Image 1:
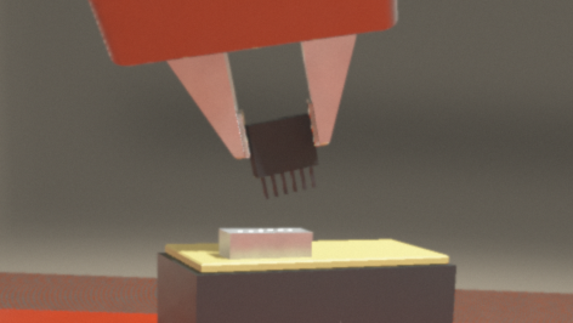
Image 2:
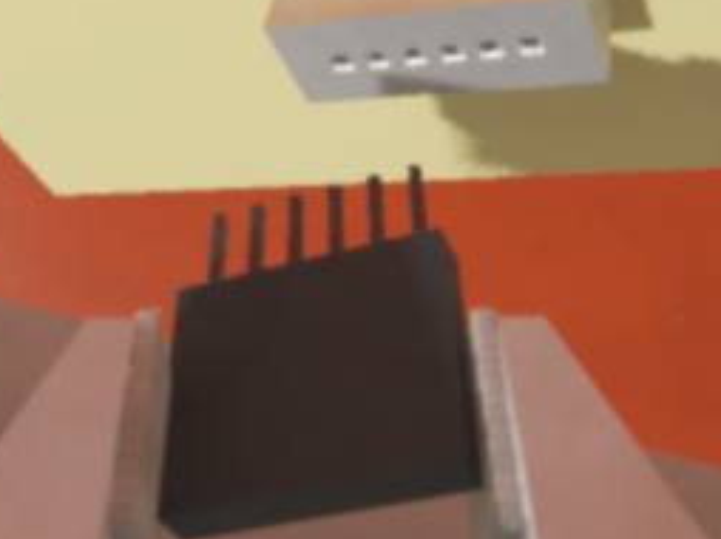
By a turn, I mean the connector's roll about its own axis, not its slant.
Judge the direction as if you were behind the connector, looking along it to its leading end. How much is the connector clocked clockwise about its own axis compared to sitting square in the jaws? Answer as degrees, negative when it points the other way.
-22

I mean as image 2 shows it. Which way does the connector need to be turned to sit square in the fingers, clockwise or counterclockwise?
clockwise

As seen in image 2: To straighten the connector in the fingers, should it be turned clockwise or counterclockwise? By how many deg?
clockwise, 22 deg

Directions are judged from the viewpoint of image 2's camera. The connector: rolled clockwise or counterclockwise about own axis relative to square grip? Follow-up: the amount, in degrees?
counterclockwise, 22 deg
